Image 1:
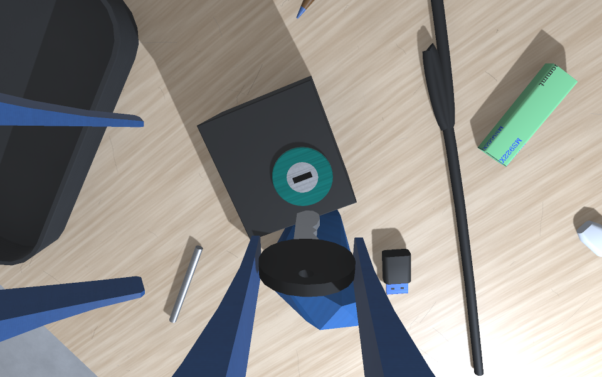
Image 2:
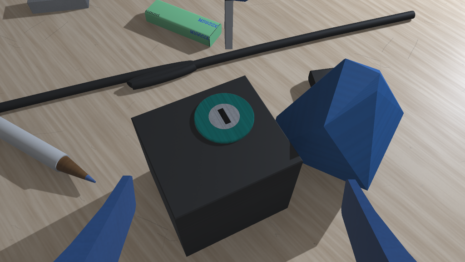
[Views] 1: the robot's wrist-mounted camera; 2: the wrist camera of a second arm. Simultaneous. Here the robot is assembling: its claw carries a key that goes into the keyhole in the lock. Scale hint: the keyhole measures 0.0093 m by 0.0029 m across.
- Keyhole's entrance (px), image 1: [302, 177]
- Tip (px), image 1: [309, 213]
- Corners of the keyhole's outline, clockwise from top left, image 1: [292, 178], [310, 171], [312, 176], [294, 183]
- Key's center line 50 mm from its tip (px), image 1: [305, 284]
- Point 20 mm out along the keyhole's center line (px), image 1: [301, 190]
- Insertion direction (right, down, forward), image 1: [0.03, -0.30, 0.95]
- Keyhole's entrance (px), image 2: [224, 116]
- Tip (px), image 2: [228, 46]
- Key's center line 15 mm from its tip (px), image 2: [228, 16]
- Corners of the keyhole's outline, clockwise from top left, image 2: [217, 110], [222, 108], [231, 122], [225, 124]
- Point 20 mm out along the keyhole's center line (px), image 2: [223, 89]
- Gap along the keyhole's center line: 41.9 mm
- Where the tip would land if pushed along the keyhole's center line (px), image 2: [228, 109]
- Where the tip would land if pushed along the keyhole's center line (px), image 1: [309, 182]

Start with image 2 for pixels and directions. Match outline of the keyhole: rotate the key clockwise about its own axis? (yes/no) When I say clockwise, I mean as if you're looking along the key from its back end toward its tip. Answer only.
No

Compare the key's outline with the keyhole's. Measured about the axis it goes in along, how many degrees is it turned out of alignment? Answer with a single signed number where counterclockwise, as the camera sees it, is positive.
-22 degrees

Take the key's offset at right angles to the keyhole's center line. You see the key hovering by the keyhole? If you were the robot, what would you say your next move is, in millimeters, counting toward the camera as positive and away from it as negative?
+3.7 mm

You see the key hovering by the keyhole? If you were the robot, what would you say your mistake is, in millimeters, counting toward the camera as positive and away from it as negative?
-3.7 mm

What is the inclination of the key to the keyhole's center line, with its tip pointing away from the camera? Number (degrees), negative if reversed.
0

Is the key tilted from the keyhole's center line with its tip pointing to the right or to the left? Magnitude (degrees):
0 deg

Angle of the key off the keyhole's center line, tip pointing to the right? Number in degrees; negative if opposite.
0

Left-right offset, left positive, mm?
-2.0 mm

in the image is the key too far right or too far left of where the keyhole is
too far right

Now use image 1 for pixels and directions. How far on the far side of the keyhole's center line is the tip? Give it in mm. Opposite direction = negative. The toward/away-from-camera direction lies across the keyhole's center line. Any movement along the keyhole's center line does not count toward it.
2.0
